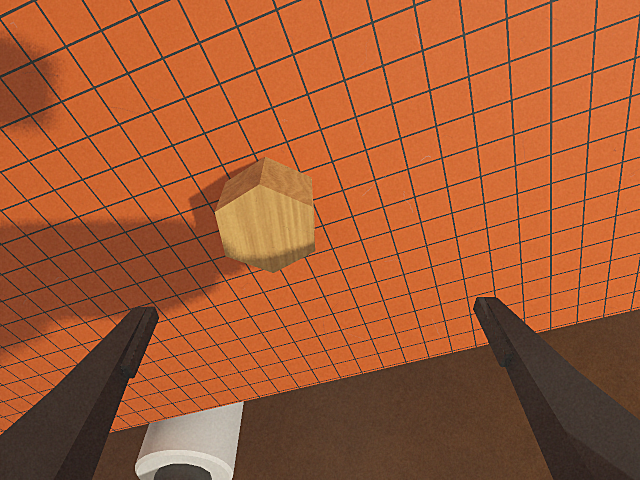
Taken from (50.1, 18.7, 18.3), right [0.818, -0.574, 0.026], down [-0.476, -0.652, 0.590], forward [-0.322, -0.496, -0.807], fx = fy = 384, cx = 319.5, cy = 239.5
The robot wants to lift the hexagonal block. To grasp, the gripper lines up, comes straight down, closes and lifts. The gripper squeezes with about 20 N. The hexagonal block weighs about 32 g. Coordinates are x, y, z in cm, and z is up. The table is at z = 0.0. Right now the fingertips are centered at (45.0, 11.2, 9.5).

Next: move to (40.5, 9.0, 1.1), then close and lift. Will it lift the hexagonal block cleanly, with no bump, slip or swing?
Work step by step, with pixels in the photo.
Open fingertips: (180, 256) and (362, 251)
Their height above the table: 1.1 cm
Way in: clear.
The fingers overlap it by 1.8 cm from their tips.
They only catch its edge, so the first finger pushes it aside.
Answer: No.

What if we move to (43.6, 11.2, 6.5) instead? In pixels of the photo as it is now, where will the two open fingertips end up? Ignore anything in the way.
(158, 270) and (416, 263)

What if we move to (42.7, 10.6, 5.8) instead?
(159, 276) and (399, 269)

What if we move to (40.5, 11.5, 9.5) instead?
(65, 358) and (353, 349)
